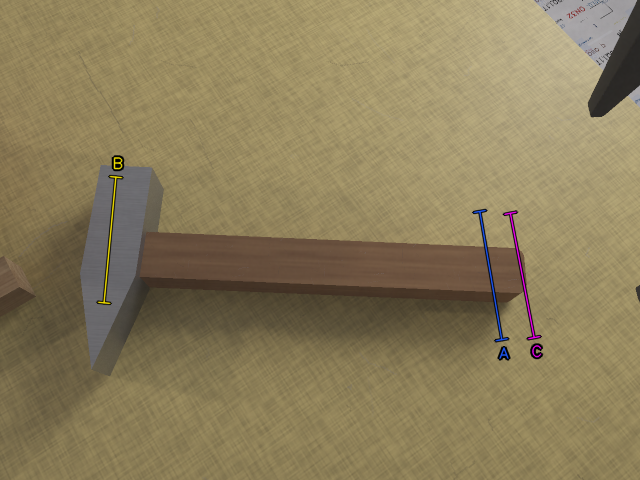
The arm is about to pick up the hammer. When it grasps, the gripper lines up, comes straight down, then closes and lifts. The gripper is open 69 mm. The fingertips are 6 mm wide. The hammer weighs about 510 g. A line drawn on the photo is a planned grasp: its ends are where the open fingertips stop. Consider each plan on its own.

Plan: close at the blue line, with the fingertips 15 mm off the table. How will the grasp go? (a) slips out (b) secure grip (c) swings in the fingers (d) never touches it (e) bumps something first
c

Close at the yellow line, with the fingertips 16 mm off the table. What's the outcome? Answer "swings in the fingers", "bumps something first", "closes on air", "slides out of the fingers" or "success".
bumps something first

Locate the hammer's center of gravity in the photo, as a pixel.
[145, 252]
